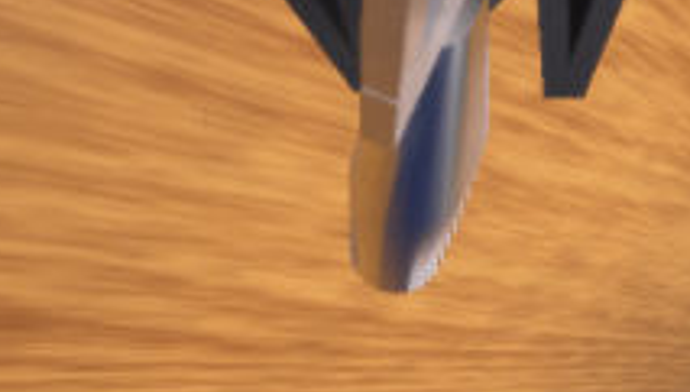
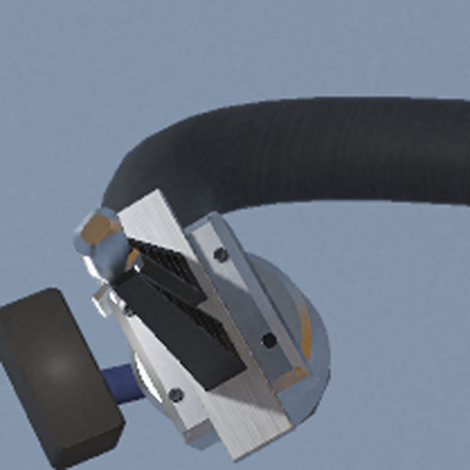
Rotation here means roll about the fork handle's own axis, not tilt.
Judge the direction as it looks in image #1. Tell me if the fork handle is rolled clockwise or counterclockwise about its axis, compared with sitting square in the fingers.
Clockwise
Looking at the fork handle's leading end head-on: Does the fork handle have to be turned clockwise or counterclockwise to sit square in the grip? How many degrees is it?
Clockwise, 21°
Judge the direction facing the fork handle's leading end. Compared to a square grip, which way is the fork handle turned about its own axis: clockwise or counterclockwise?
Counterclockwise
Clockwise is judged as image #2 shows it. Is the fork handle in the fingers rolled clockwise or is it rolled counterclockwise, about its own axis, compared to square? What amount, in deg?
Counterclockwise, 21°
